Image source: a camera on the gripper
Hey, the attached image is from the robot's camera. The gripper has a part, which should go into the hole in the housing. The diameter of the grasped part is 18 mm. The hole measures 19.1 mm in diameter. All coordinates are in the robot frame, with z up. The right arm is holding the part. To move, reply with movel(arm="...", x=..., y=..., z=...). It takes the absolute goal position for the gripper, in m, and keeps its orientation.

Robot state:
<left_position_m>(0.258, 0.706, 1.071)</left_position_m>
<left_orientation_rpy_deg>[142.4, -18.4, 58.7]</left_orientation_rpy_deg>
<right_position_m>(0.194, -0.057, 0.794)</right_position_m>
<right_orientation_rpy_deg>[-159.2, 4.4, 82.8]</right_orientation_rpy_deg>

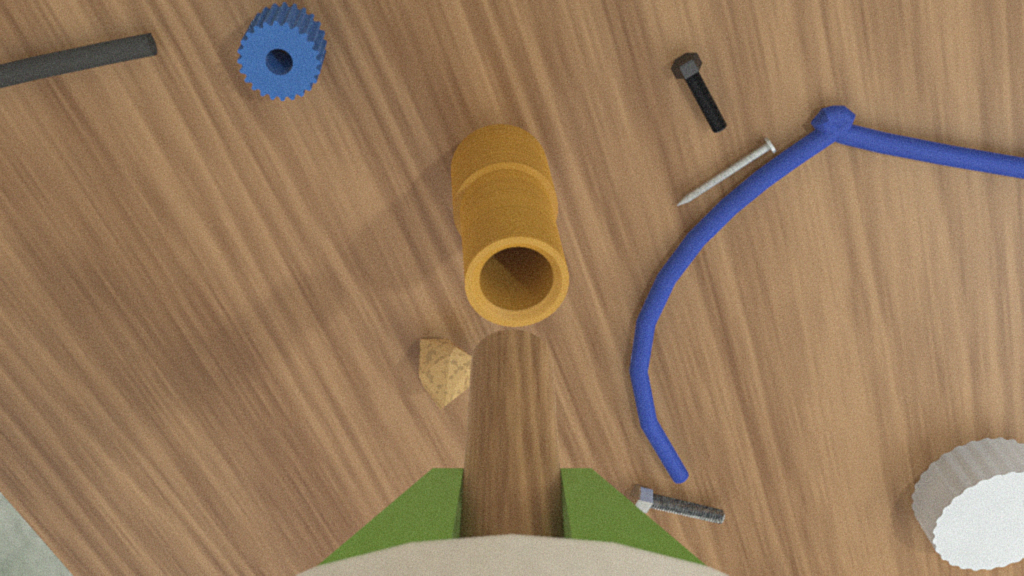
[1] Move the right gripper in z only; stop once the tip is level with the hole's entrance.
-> movel(arm="right", x=0.194, y=-0.057, z=0.757)
